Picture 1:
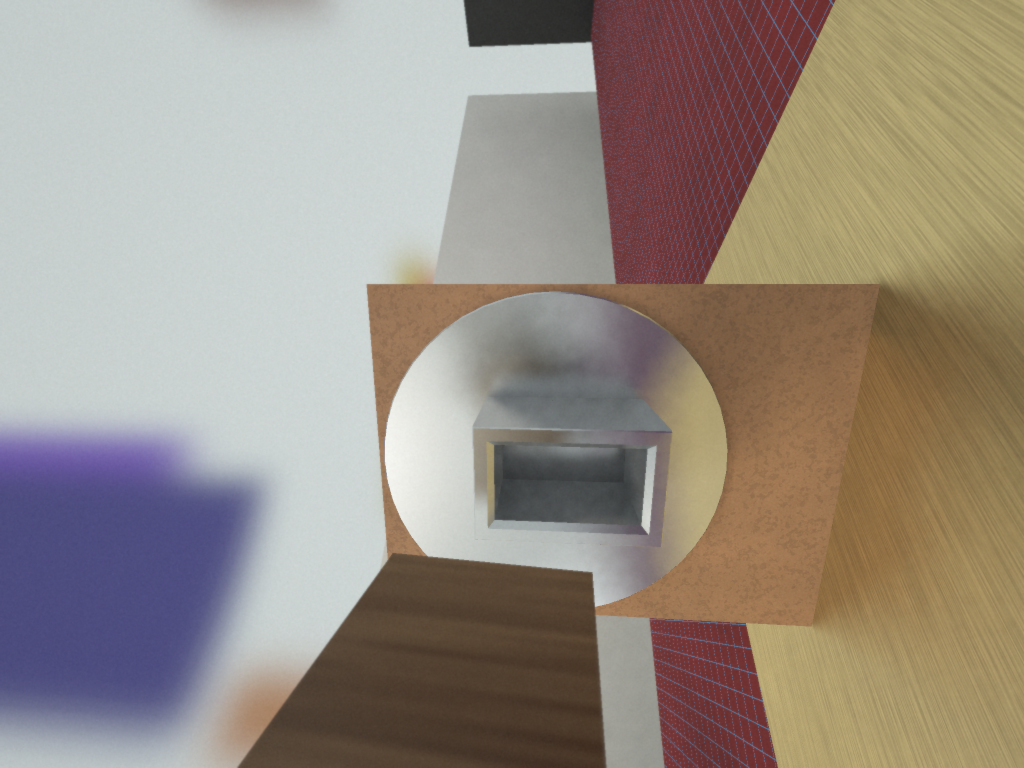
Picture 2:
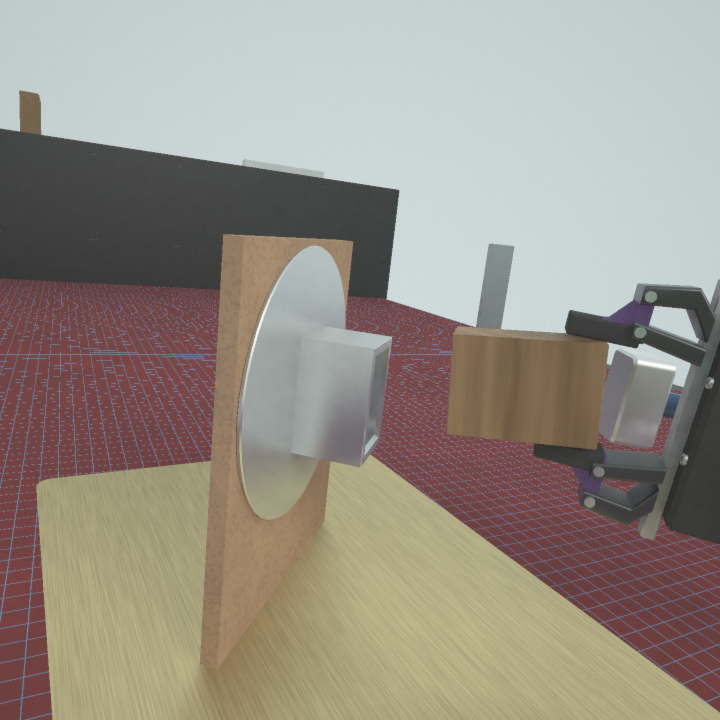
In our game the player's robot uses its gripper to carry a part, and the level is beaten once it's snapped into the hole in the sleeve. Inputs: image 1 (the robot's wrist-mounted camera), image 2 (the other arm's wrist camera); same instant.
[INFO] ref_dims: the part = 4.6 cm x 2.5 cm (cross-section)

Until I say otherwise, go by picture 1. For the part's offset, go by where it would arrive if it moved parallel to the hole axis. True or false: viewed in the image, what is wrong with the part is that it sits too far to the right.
False
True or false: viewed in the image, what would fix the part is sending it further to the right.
True
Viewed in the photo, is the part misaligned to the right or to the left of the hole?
Left
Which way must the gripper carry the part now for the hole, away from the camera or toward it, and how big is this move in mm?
Toward the camera, 13 mm.
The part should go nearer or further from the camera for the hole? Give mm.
Nearer, 13 mm.
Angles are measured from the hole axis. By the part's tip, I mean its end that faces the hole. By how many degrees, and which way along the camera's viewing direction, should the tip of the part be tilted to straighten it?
2° toward the camera
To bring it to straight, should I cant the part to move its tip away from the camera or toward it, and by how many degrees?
Tip toward the camera, 2°
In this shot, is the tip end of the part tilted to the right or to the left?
It's tilted to the right.
